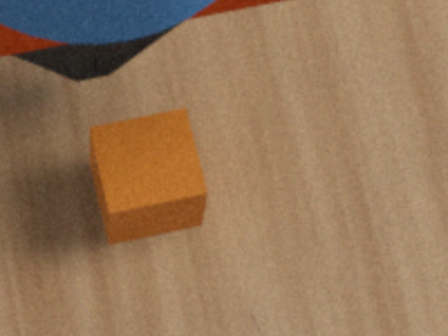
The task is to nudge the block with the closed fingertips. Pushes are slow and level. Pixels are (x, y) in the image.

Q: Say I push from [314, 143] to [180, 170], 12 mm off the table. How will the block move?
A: It slides along with almost no turn.

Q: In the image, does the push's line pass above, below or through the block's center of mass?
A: Through it

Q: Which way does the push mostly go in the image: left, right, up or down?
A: left
